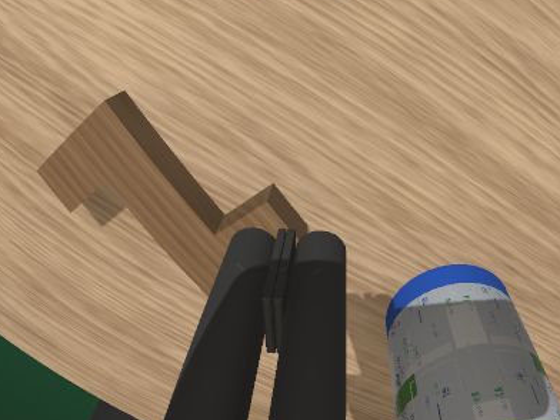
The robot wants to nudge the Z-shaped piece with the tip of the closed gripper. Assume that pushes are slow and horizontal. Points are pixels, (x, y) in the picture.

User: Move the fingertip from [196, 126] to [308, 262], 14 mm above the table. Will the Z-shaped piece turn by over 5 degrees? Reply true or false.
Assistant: true
